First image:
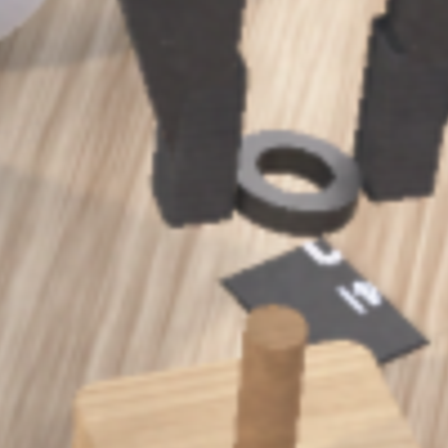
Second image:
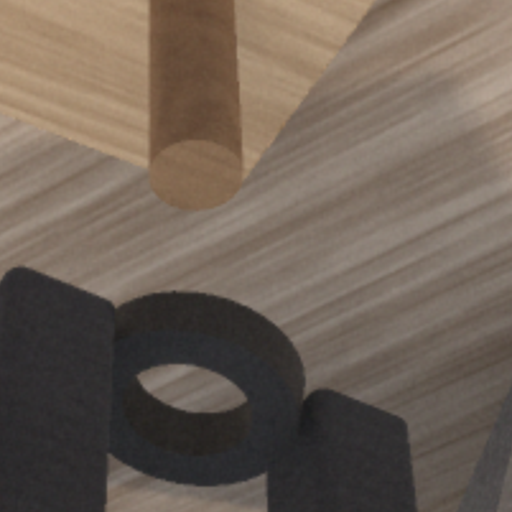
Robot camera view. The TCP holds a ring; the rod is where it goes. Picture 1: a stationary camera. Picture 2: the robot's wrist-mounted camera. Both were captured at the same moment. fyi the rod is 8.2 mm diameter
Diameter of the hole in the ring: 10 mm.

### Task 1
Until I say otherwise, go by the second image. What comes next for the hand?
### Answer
Swing the ring's rear end 10 deg right, pivoting on its leading end. Then push it straight on.
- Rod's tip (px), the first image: (275, 327)
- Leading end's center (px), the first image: (288, 197)
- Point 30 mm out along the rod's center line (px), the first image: (290, 151)
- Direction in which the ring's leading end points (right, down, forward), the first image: [-0.10, 0.82, 0.57]
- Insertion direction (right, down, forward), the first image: [0.05, 0.77, 0.64]
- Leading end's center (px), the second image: (196, 368)
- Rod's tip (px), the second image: (196, 175)
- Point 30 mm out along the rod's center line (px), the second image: (203, 448)
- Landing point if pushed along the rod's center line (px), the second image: (191, 177)
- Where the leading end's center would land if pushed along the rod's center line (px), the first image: (276, 325)
